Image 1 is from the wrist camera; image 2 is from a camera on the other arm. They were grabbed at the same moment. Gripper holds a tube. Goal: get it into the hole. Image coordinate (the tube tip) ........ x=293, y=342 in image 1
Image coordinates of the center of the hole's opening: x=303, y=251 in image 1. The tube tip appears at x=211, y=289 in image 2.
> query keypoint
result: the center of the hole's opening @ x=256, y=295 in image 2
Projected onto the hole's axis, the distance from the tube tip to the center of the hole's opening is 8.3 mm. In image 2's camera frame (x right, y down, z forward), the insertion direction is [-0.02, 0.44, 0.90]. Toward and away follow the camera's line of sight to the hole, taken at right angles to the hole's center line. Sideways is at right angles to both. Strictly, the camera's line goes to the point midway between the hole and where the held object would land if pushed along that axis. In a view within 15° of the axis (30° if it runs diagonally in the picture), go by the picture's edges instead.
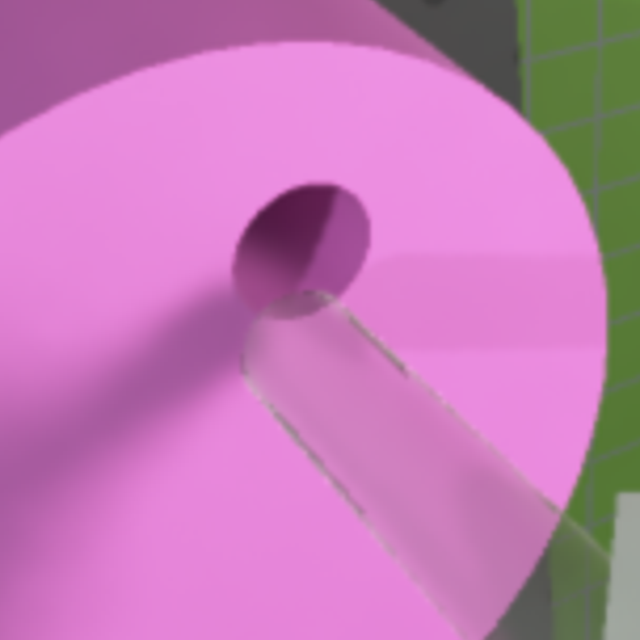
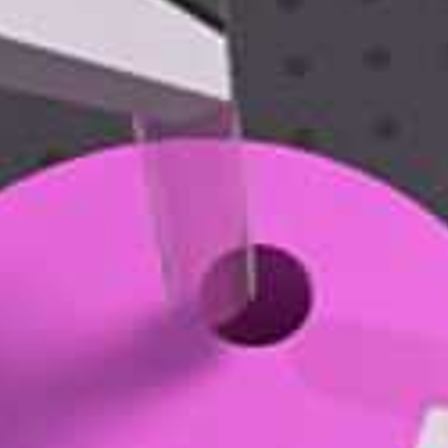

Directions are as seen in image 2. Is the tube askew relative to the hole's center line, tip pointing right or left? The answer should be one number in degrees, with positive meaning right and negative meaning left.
-2

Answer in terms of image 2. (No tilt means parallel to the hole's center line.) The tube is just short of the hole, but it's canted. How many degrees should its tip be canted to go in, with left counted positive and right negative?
-2°

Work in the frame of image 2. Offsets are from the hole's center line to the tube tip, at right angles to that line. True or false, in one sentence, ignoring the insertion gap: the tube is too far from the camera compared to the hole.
False, it is not too far from the camera.

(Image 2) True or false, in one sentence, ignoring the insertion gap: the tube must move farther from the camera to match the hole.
True, it must move farther from the camera.

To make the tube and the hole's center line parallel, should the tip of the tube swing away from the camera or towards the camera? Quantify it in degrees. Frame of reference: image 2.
5 deg away

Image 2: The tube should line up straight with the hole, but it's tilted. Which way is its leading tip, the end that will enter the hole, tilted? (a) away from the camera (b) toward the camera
b
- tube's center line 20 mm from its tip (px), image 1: x=399, y=454
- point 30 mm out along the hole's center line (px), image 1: x=458, y=436
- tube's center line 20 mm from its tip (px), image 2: x=195, y=186
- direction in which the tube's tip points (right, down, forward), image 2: [-0.04, 0.53, 0.85]
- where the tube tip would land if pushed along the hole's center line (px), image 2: x=218, y=320
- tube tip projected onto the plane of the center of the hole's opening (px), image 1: x=257, y=295

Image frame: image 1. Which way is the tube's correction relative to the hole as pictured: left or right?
Right

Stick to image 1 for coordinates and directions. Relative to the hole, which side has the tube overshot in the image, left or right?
Left
